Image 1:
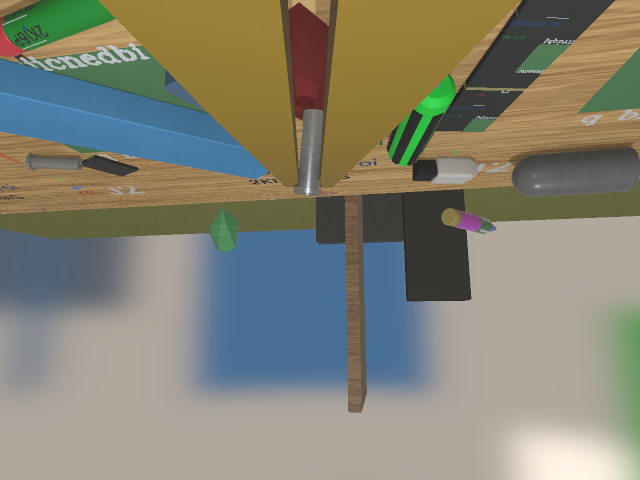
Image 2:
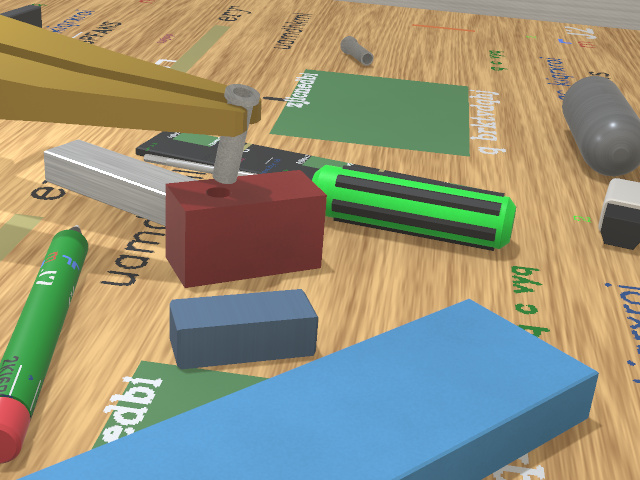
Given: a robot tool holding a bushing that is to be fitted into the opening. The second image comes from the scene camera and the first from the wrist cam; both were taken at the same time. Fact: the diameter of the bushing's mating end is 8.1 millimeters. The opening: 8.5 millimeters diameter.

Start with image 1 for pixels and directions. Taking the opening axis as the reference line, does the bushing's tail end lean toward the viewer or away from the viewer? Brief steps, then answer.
If it were straight, the bushing would be seen about 62° from end-on
It's seen about 74° from end-on
Its tail end leans 74 - 62 = 12° away from the viewer, so its tip points toward the viewer
Answer: away
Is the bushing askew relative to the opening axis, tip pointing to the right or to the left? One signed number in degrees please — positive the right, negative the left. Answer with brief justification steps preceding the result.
Tip at (314, 112)
30 mm back along its center line: (307, 189)
If it were straight, that would be at (314, 186)
The difference has a component of 6.4 px to the left
At about 2.63 px/mm, that's 6.4 / 2.63 = 2.4 mm
Its tail end leans asin(2.4 / 30) = 5° that way, so its tip points to the right
Answer: 5
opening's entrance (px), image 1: (304, 101)
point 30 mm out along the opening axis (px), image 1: (304, 175)
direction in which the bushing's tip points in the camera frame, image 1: [0.08, -1.00, -0.03]
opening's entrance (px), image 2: (218, 192)
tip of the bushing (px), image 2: (224, 177)
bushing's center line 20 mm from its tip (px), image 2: (235, 124)
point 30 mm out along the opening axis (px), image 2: (220, 105)
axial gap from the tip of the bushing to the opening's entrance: 4.1 mm
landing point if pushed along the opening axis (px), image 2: (224, 188)
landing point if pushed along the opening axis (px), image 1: (314, 102)
